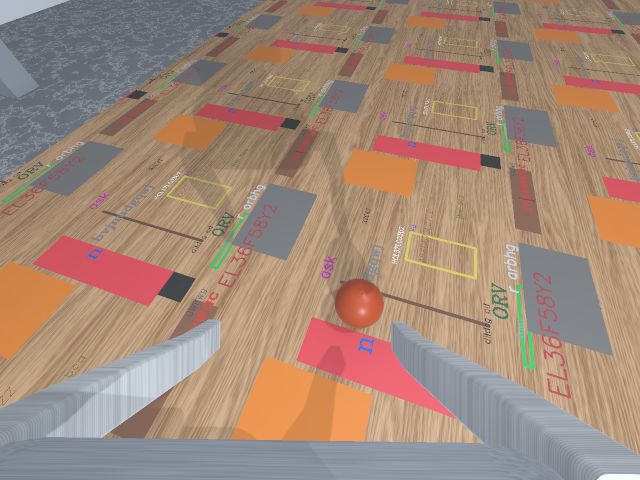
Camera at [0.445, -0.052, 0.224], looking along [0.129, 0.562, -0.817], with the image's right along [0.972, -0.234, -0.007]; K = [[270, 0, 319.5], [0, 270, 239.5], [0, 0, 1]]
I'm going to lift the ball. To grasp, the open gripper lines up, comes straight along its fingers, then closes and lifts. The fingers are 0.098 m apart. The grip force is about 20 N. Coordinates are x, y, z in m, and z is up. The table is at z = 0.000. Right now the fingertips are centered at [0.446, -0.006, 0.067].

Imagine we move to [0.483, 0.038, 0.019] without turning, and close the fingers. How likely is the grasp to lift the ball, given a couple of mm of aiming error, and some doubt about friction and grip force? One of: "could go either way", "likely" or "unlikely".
could go either way
